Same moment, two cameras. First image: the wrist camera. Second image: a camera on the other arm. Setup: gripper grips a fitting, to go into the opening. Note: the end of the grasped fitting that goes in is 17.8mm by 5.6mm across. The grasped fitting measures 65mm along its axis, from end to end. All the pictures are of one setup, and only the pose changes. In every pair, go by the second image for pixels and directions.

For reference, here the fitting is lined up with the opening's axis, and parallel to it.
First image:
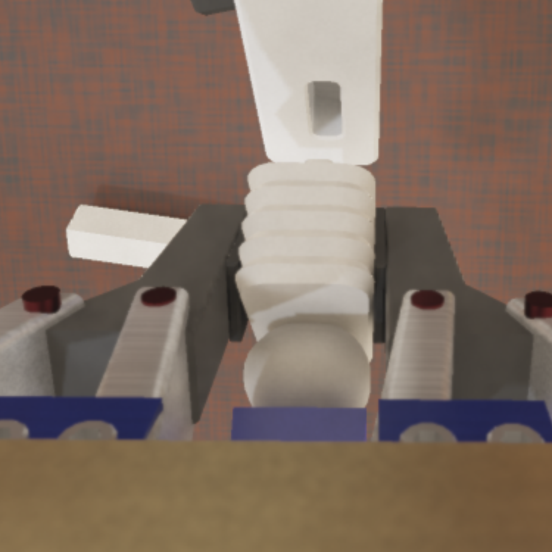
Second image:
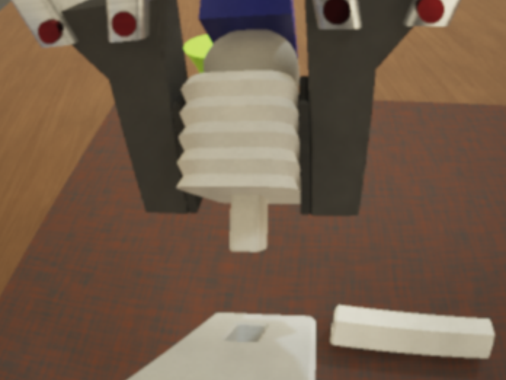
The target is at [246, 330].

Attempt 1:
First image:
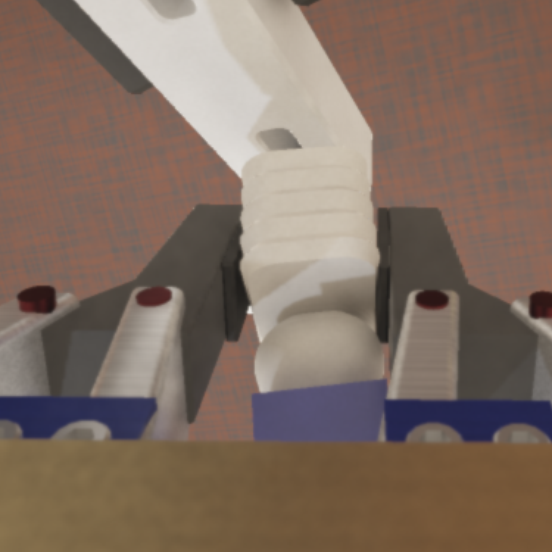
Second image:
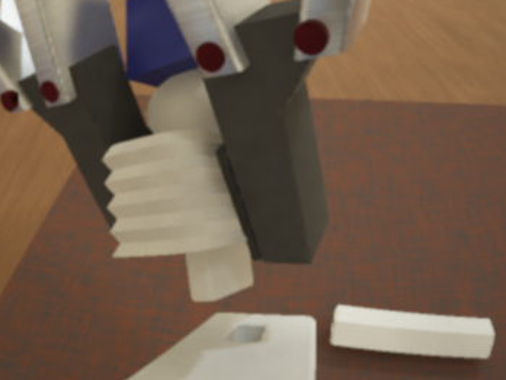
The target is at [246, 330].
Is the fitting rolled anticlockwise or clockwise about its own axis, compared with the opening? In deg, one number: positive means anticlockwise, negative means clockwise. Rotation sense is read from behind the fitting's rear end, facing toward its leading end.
-20

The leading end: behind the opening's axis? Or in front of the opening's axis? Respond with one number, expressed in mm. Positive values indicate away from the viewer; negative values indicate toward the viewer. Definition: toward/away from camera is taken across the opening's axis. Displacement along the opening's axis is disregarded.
0.1

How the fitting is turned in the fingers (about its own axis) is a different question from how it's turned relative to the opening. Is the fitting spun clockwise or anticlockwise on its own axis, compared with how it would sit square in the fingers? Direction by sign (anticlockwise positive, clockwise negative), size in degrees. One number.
0

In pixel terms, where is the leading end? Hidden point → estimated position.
[224, 292]

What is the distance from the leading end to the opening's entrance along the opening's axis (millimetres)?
8.1 mm

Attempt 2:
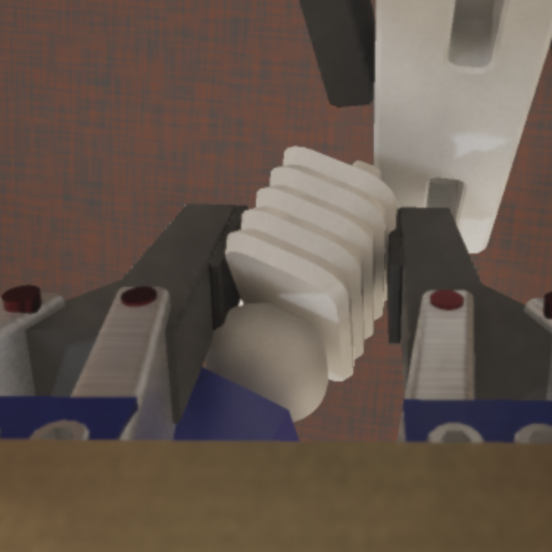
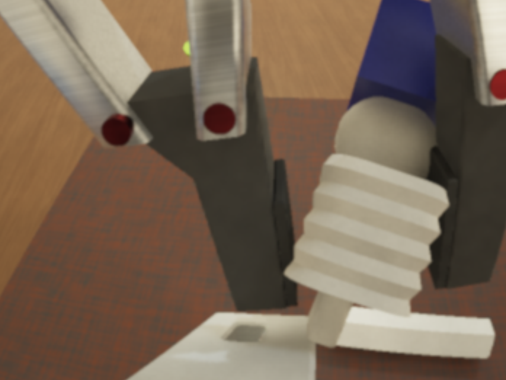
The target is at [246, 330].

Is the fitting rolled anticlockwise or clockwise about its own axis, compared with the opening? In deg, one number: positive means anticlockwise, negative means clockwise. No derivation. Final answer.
1

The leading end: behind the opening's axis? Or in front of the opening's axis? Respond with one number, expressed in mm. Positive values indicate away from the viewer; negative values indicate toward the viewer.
-6.5

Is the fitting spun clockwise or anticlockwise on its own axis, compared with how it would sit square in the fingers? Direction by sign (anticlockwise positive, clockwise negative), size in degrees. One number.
0

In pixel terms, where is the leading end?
[319, 333]

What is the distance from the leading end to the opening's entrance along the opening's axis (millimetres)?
1.3 mm

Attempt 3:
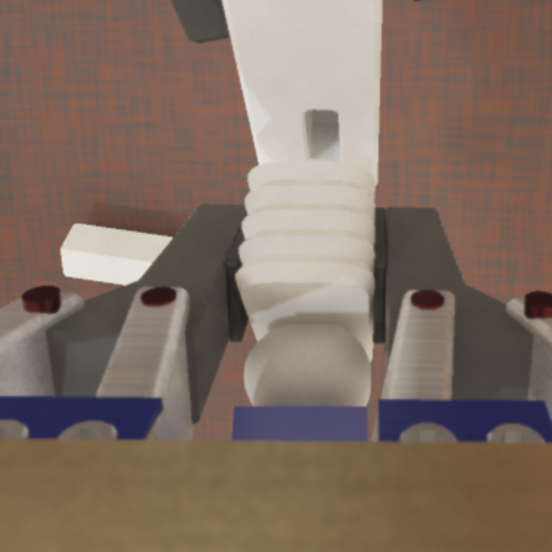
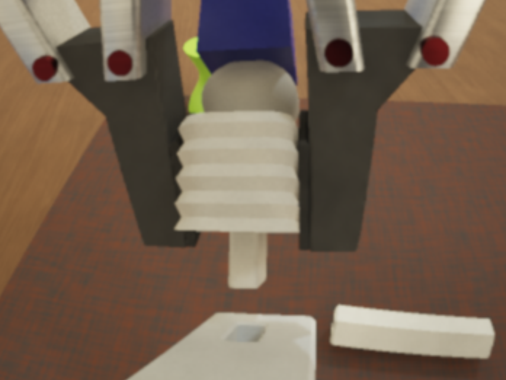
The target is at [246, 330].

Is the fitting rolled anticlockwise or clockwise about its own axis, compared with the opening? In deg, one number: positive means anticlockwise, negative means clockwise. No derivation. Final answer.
0

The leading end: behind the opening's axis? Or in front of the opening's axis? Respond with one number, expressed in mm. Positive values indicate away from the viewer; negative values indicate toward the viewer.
0.2

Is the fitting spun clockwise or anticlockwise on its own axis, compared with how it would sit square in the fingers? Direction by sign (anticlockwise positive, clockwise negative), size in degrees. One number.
0

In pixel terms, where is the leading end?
[248, 283]

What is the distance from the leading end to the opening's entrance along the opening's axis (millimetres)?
10.1 mm

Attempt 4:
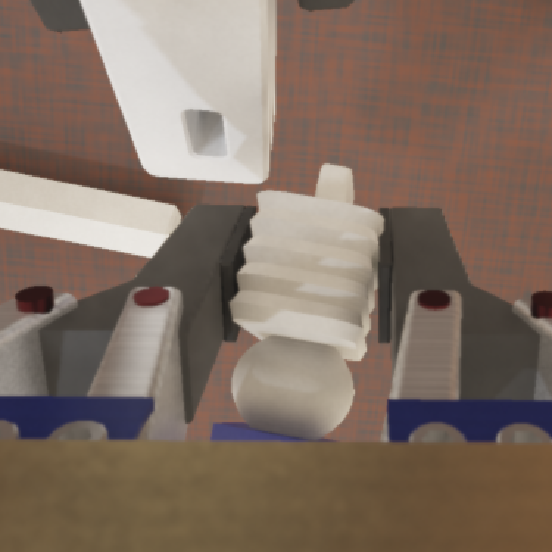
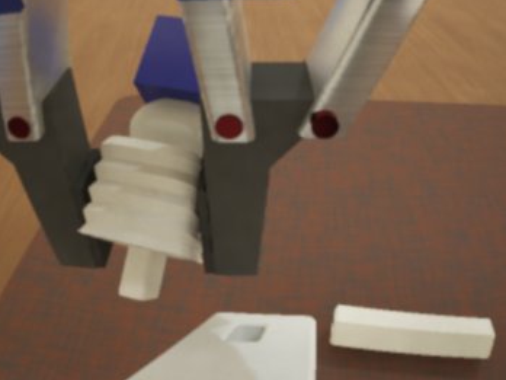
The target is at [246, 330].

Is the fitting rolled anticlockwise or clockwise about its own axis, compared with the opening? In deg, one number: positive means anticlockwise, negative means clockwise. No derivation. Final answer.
7

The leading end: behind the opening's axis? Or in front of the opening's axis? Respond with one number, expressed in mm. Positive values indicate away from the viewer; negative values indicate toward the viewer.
10.0

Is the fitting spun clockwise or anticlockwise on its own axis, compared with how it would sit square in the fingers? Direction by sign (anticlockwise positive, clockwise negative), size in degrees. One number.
1

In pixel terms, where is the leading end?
[139, 296]

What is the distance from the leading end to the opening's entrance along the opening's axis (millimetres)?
5.0 mm
